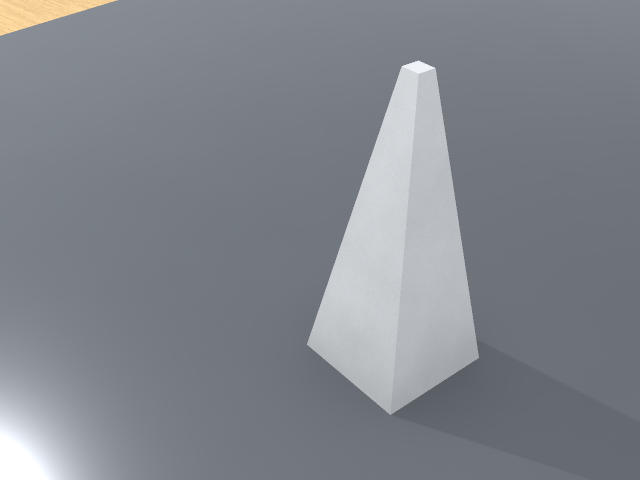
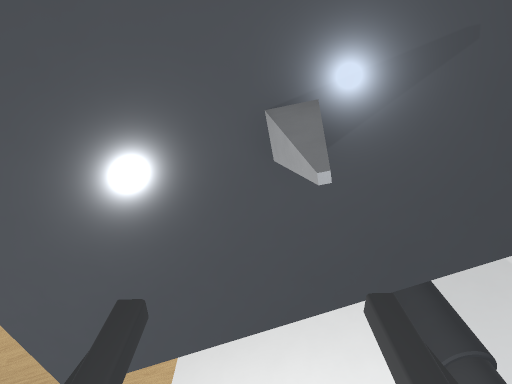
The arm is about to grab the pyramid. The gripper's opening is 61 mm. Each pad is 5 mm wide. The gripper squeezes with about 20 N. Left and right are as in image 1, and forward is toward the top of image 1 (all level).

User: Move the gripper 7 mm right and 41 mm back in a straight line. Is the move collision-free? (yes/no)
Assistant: yes
